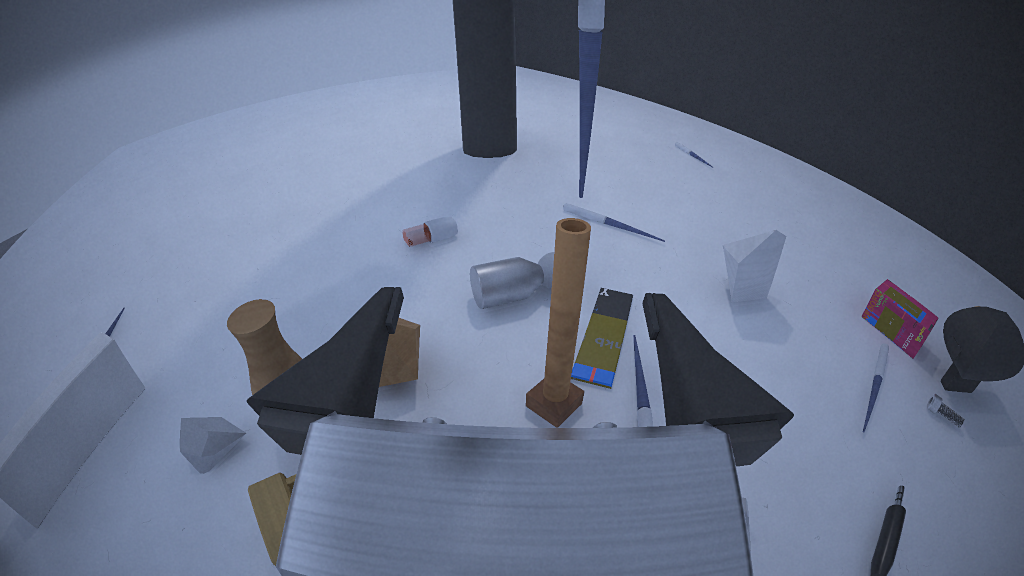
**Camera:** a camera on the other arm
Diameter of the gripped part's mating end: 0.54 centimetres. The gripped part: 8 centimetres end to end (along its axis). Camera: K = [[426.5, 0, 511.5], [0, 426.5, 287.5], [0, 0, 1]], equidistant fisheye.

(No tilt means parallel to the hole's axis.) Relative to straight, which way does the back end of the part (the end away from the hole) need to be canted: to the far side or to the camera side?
Far side
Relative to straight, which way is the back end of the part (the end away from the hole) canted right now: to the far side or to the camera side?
Camera side
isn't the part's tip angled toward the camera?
no
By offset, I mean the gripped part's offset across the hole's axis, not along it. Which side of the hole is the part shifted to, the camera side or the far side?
The camera side, 1.0 mm.
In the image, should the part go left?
Yes
